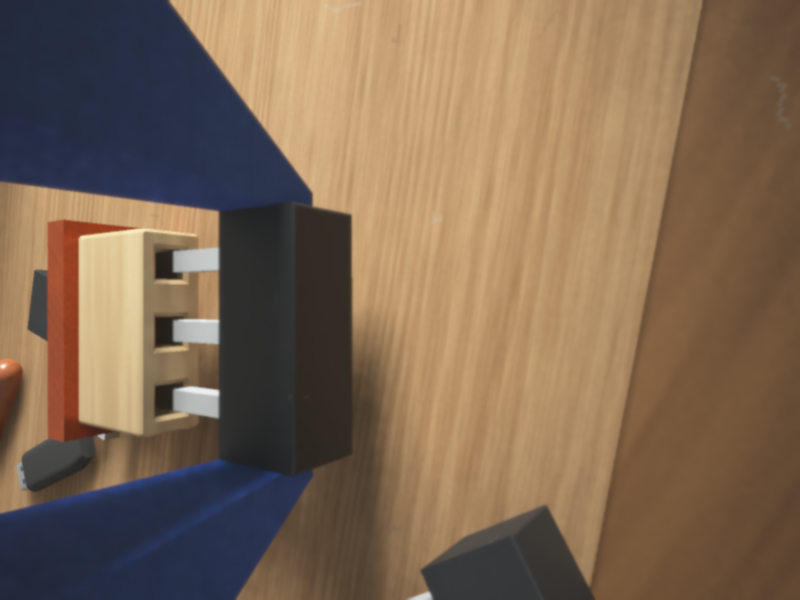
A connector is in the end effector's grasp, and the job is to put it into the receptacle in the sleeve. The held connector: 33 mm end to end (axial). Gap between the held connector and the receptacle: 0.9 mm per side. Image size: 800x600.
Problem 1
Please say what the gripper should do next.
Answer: It's lined up and straight, so guide it straight in.
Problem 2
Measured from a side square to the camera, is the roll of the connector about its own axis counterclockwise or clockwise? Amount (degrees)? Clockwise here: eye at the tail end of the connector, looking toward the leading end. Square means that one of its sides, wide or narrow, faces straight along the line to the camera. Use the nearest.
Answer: 4.8° counterclockwise
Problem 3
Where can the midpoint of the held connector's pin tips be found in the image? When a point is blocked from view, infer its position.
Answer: (182, 330)
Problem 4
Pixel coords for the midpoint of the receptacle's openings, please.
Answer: (171, 331)
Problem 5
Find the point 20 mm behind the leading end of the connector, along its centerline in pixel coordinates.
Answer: (261, 333)
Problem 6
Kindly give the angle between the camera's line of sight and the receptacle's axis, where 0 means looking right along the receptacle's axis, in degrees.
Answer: 34.2
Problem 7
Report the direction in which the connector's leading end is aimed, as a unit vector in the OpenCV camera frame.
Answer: [-0.83, 0.00, 0.55]
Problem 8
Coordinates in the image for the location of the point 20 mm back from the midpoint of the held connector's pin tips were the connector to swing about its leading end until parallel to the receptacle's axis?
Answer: (261, 333)
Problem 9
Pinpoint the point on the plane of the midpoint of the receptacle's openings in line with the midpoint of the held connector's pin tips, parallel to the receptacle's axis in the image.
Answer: (175, 329)
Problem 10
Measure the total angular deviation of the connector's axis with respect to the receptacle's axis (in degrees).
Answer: 0.3
